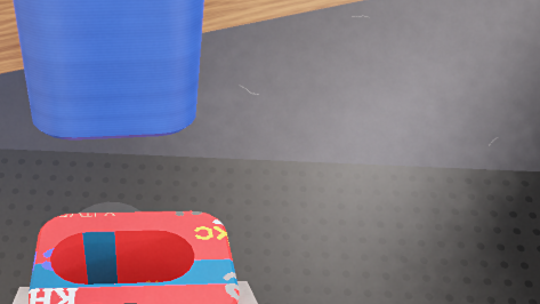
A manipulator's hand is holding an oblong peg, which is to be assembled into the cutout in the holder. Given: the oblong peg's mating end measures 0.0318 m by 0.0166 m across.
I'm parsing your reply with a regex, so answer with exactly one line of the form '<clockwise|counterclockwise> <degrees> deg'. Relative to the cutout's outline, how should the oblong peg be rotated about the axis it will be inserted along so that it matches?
clockwise 3.8 deg
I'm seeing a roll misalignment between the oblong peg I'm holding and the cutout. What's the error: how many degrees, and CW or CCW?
3.8° CCW
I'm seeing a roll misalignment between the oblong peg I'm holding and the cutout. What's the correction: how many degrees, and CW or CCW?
3.8° CW
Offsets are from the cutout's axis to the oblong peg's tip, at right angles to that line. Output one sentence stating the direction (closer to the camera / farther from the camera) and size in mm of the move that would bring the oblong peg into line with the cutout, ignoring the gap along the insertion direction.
Move it 7.6 mm closer to the camera.
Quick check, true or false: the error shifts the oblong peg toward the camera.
False
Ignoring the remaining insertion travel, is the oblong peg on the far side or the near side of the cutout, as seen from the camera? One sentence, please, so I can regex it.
It is on the far side.
